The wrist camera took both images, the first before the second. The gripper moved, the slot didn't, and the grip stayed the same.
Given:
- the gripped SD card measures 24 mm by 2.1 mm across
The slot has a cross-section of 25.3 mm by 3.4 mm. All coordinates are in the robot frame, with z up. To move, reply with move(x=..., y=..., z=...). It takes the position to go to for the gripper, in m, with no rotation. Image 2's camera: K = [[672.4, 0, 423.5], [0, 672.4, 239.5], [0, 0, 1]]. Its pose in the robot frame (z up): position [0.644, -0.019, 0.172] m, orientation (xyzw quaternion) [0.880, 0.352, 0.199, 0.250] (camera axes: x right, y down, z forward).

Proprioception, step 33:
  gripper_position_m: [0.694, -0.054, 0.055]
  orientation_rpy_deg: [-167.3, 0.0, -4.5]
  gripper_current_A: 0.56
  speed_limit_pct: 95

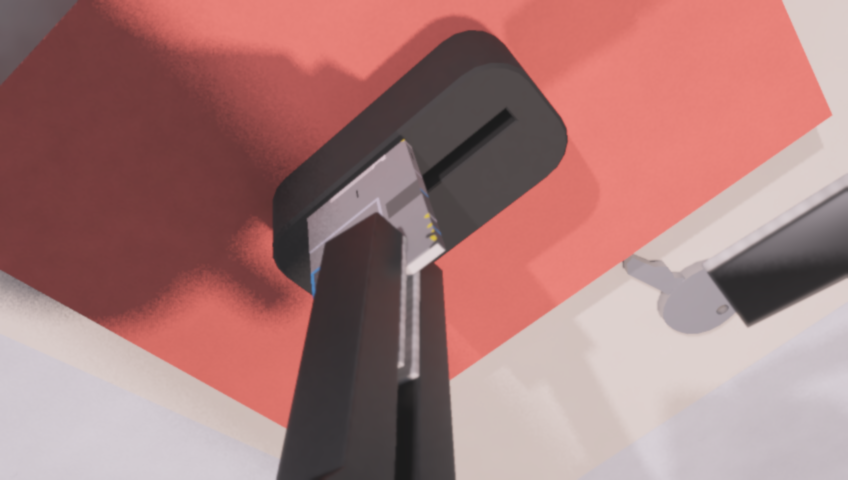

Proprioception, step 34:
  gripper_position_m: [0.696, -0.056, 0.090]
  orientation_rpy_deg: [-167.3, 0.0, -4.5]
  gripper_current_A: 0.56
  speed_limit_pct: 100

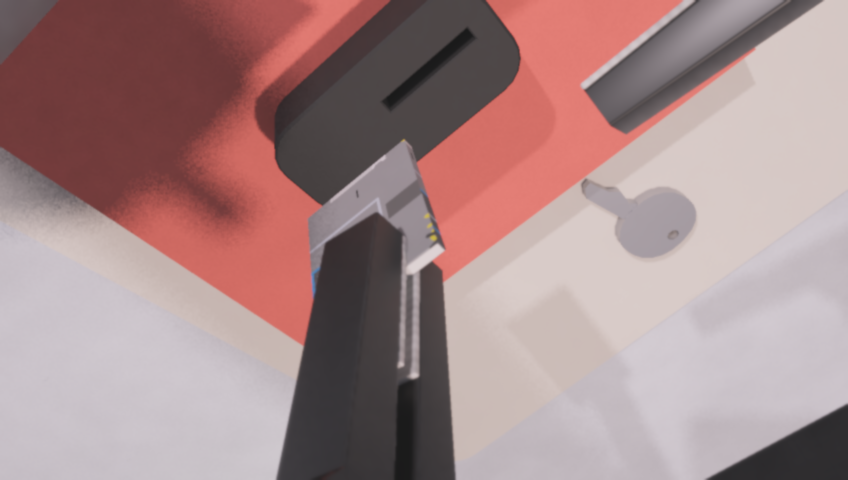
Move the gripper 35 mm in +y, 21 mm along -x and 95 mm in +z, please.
move(x=0.675, y=-0.021, z=0.185)
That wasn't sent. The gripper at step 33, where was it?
[0.694, -0.054, 0.055]
